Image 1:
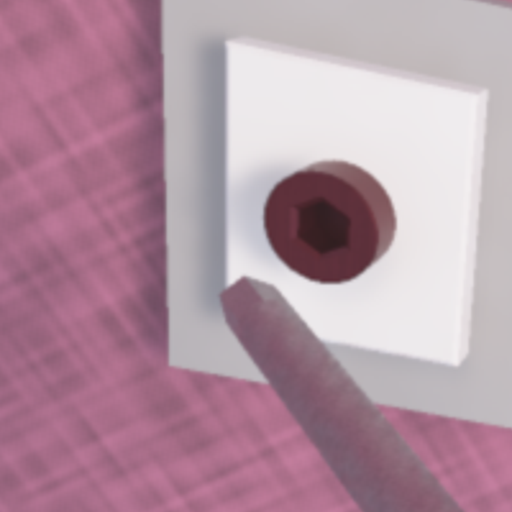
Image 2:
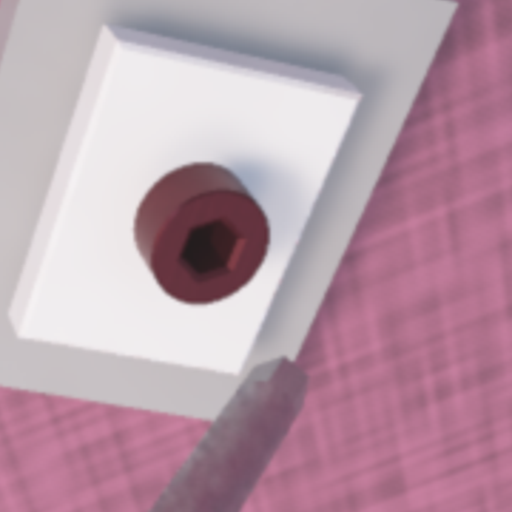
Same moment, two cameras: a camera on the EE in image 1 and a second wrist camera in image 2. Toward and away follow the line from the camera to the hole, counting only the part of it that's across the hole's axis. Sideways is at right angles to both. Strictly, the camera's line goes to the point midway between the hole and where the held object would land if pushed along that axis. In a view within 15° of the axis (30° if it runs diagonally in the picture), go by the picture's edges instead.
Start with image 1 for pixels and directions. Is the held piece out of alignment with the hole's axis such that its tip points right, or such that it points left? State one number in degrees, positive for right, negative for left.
-31.9
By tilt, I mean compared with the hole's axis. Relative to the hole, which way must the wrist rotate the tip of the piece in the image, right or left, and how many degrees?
Right, 31.9 degrees
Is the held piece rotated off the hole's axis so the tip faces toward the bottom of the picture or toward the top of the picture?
up
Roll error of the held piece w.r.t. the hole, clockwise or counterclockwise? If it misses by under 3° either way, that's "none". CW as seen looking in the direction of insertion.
counterclockwise
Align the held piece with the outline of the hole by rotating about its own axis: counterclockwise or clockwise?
clockwise
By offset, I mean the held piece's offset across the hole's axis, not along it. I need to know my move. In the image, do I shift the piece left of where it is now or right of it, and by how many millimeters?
Left of it, 4 mm
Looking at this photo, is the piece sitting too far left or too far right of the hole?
It's sitting too far right.
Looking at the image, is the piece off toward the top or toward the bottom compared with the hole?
It's off toward the bottom of the image.
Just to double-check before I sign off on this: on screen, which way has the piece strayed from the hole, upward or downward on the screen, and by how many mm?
Downward, 1 mm
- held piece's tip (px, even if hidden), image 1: (249, 303)
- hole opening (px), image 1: (320, 229)
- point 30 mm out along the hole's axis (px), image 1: (245, 278)
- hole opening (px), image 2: (211, 250)
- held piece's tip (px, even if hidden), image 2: (279, 385)
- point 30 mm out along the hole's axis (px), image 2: (283, 353)
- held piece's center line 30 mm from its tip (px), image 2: (217, 478)
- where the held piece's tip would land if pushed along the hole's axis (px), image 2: (185, 245)
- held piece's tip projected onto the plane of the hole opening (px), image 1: (346, 234)
